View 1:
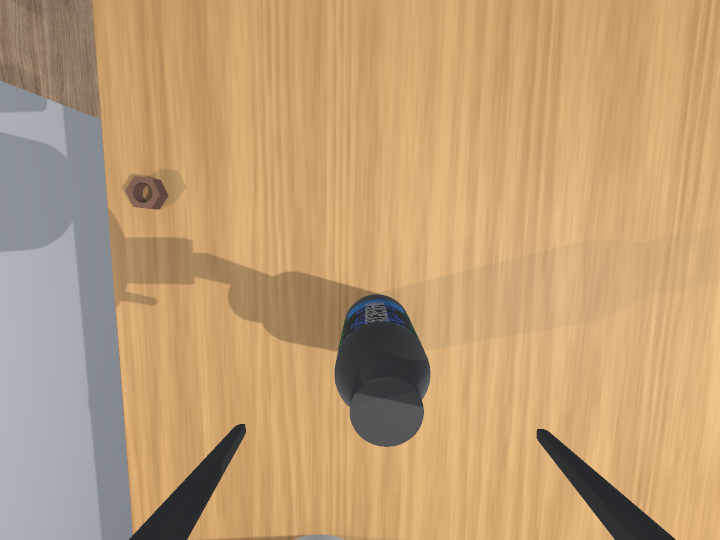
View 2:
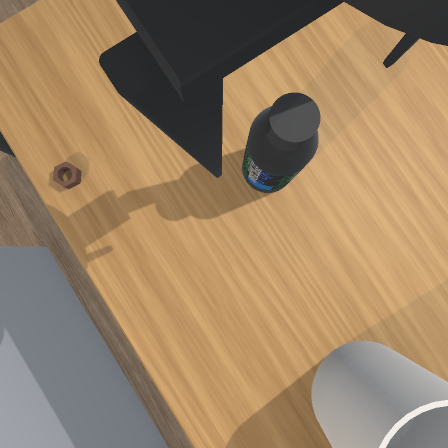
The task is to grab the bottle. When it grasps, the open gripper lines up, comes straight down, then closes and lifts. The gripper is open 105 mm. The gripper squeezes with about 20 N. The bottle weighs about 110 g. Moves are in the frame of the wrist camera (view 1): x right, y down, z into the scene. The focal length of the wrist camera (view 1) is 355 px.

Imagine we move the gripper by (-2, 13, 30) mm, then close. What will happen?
The fingers miss it, and close on air.

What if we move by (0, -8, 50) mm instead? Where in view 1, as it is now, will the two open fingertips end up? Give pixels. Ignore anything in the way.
(277, 369) and (486, 372)

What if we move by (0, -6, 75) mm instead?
(287, 360) and (471, 363)

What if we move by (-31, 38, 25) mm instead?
(193, 490) and (435, 494)

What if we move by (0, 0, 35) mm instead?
(270, 394) and (498, 398)

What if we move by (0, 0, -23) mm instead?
(220, 464) and (576, 470)

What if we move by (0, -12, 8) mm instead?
(252, 388) and (525, 392)

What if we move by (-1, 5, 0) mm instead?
(243, 443) and (534, 448)
